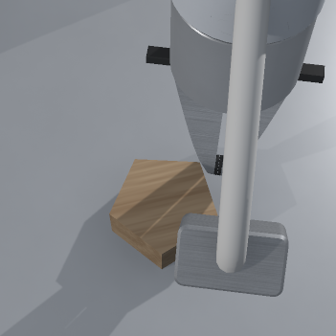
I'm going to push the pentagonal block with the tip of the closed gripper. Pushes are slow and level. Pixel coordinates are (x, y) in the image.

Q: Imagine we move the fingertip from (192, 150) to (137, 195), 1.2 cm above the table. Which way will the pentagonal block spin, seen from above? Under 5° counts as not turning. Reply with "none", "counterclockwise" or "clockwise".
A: counterclockwise

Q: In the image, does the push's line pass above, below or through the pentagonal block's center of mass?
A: Above it

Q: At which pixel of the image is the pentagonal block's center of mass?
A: (164, 209)

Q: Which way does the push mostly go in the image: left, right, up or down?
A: left
